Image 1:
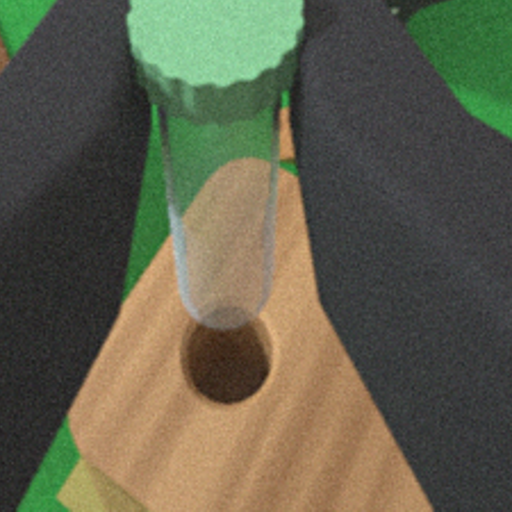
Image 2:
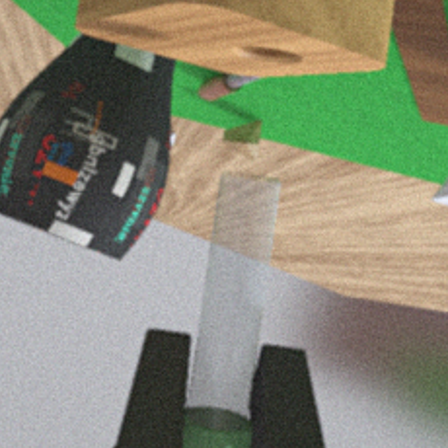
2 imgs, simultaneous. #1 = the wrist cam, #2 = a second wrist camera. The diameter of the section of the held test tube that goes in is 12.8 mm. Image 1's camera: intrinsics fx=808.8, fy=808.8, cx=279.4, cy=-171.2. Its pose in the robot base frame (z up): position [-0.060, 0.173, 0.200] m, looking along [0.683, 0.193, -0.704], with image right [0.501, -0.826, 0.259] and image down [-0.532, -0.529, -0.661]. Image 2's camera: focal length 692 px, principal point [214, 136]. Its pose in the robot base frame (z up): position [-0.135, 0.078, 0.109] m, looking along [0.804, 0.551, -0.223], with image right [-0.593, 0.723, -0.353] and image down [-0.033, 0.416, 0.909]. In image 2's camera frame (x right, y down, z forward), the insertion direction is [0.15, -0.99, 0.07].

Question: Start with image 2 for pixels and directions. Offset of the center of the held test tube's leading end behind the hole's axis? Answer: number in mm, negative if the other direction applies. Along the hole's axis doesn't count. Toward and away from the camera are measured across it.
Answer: 0
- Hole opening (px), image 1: [230, 351]
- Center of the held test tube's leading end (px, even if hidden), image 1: [226, 280]
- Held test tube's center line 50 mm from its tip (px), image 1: [217, 57]
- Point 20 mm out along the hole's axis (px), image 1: [228, 297]
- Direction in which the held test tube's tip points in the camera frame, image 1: [-0.03, 0.78, 0.63]
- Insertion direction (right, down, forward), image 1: [-0.03, 0.78, 0.63]
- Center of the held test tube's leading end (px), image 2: [251, 175]
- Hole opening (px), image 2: [267, 55]
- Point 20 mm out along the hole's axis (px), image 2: [253, 146]
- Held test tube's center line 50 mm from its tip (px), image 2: [217, 414]
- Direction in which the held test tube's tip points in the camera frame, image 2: [0.14, -0.99, 0.07]
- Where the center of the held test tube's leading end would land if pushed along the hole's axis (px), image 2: [268, 55]
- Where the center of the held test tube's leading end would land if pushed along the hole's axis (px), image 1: [228, 351]
